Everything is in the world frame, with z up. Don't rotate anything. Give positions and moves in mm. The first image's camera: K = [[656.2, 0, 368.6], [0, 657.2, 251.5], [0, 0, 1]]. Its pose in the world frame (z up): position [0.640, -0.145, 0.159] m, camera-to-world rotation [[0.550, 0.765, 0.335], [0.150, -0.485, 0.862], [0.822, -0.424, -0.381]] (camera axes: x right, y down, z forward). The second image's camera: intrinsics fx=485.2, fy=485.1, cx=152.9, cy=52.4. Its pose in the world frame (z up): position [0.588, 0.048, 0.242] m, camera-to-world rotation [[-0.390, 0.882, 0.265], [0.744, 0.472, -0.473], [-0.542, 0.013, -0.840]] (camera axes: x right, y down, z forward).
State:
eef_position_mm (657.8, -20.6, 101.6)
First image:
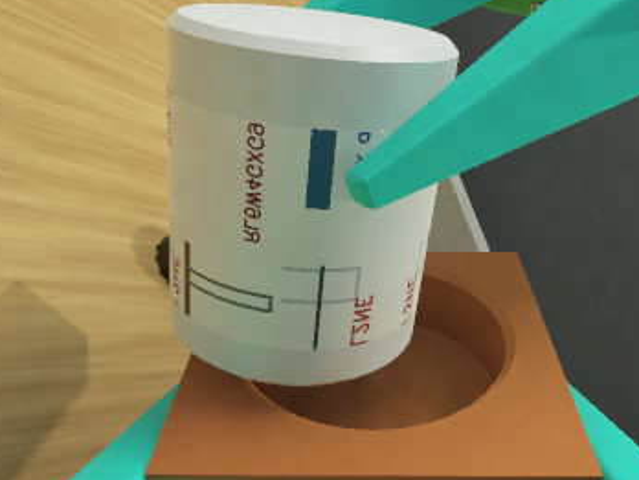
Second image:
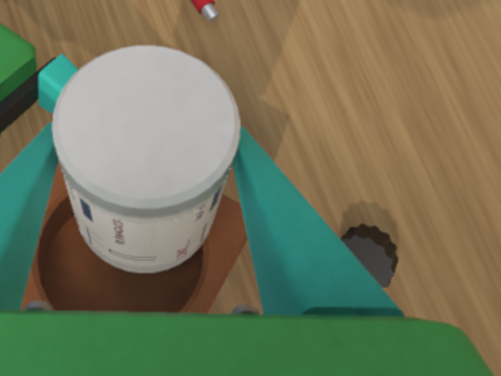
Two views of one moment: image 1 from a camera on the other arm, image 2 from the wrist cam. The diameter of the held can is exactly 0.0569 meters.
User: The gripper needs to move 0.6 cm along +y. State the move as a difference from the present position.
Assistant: (0.0, 6.0, 0.0)
